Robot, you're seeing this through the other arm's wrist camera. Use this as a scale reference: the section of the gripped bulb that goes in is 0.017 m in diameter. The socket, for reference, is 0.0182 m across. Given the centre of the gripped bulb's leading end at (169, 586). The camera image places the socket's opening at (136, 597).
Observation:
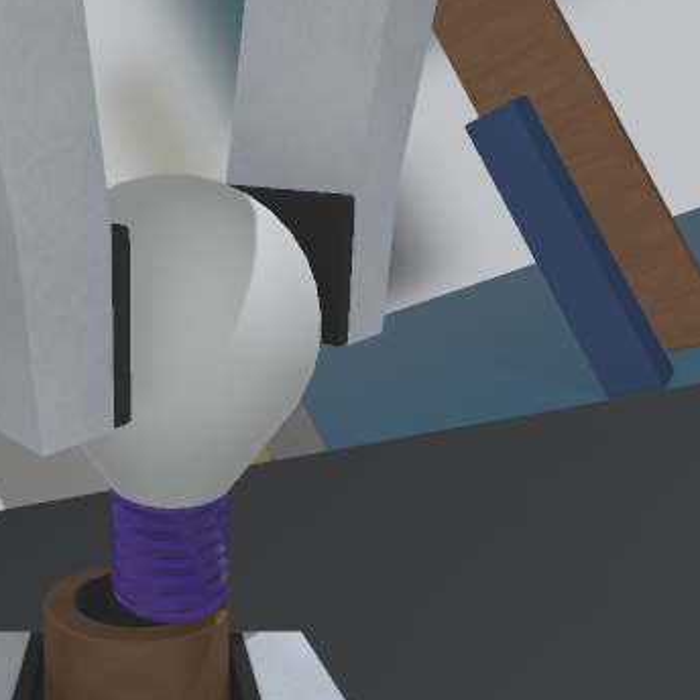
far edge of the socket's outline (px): (137, 571)
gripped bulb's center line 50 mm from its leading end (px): (171, 240)
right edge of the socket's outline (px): (199, 597)
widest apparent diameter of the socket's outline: 126 px
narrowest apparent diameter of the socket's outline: 56 px
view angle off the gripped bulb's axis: 55.3 degrees
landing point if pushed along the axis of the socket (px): (169, 598)
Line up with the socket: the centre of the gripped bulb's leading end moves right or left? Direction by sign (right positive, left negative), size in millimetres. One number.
-4.8
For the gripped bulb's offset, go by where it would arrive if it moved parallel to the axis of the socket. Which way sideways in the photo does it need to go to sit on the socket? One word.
left
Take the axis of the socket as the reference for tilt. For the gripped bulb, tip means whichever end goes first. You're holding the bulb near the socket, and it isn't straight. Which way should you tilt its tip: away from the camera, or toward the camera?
toward
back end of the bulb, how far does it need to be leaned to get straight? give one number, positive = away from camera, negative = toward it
+11.6°
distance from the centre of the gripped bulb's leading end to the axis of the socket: 4.8 mm
